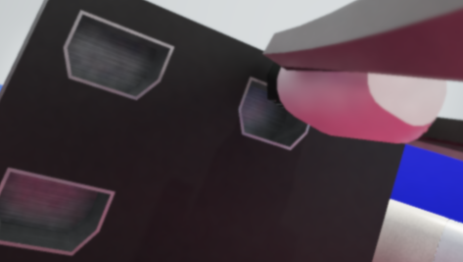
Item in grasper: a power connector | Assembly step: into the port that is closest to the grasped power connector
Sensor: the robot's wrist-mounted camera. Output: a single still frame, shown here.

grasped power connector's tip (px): (300, 90)
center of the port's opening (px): (276, 116)
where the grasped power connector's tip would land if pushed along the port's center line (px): (284, 88)
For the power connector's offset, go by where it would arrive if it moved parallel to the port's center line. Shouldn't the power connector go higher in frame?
No
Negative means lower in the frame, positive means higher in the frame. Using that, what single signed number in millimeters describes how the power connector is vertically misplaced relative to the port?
+7.0 mm
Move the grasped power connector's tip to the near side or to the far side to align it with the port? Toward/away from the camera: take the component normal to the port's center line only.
near side
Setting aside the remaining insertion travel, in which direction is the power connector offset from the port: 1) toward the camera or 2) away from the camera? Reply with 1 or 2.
2
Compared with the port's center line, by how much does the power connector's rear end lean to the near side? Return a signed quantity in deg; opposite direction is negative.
5.6
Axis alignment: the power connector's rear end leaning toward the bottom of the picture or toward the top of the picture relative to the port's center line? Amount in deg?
3.1° up
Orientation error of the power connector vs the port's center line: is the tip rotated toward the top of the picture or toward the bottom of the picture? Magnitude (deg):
3.1° down
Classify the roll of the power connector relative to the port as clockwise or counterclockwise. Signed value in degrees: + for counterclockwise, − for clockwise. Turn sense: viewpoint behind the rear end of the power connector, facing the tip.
-9.6
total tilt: 6.4°
